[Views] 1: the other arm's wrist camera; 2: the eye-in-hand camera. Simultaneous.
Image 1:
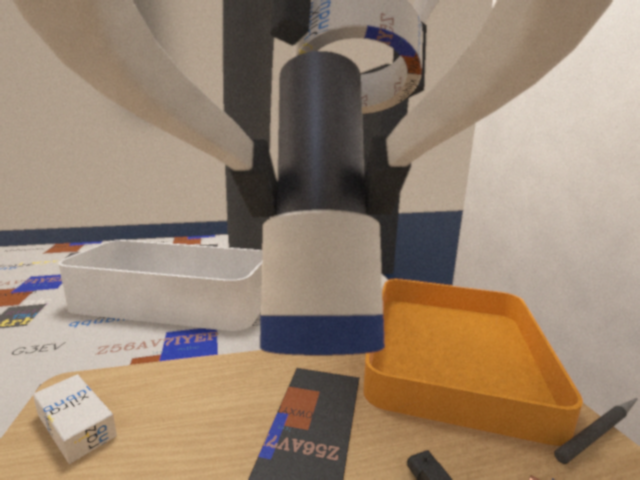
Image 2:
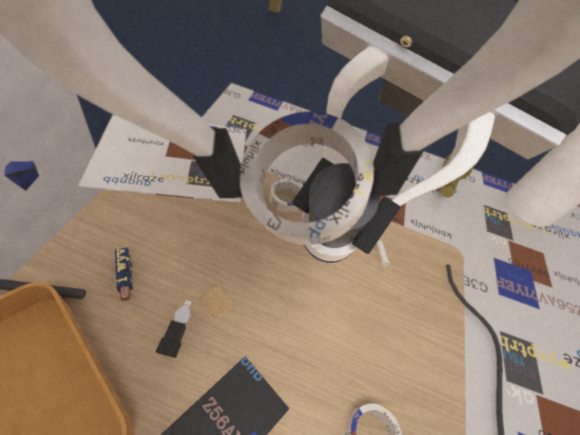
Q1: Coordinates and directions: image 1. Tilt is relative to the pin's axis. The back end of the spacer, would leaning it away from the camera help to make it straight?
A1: No
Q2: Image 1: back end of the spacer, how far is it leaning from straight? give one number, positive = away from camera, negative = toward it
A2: +2.7°
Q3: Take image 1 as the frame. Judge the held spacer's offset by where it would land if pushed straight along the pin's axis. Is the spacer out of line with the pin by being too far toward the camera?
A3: No
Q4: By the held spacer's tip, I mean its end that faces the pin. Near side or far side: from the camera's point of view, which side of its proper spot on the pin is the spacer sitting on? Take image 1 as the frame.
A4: Far side
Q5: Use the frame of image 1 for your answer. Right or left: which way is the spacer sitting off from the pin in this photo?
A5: right
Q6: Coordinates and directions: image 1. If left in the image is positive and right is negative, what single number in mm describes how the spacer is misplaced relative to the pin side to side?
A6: -11.2 mm
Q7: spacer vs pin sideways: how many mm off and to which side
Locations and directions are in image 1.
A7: 11.2 mm, right
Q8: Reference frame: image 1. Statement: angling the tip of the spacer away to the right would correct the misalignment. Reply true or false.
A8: true
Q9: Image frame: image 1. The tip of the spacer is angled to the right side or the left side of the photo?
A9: It is angled to the left side.
